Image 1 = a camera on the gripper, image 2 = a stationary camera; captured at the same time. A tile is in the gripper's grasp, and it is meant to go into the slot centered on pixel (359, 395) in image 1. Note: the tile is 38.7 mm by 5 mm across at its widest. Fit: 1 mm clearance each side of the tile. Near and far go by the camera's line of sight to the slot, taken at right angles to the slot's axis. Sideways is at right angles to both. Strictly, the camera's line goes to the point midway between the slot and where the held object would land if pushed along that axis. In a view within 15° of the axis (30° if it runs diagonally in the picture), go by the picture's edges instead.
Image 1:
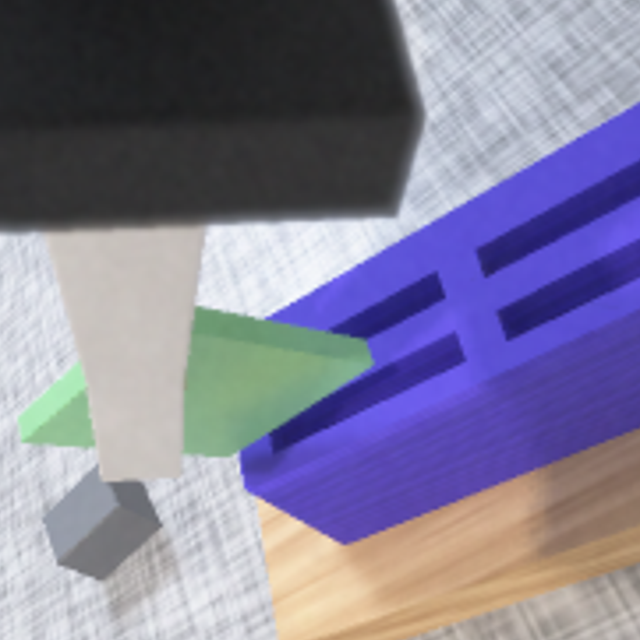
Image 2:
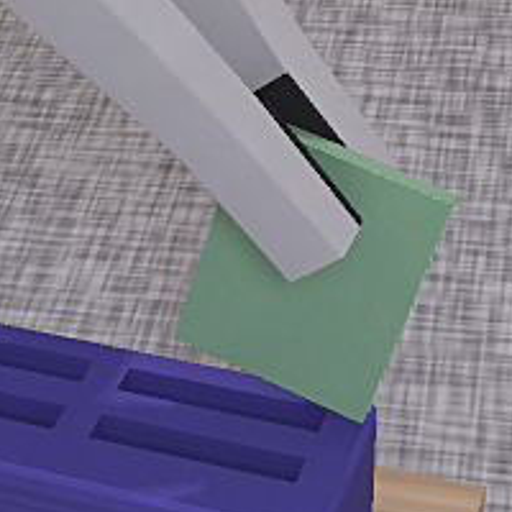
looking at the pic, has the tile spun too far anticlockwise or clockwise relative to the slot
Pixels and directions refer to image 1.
clockwise
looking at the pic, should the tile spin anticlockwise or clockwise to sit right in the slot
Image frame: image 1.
anticlockwise
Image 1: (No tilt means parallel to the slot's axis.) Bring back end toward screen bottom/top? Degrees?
Toward screen top, 19°
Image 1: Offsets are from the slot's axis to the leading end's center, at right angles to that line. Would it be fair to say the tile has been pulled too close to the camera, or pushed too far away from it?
pushed
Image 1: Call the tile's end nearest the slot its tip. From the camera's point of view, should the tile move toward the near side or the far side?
Toward the near side.
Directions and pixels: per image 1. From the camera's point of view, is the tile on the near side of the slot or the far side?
The far side.
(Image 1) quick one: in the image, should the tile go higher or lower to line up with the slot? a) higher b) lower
a
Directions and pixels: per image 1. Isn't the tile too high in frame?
No
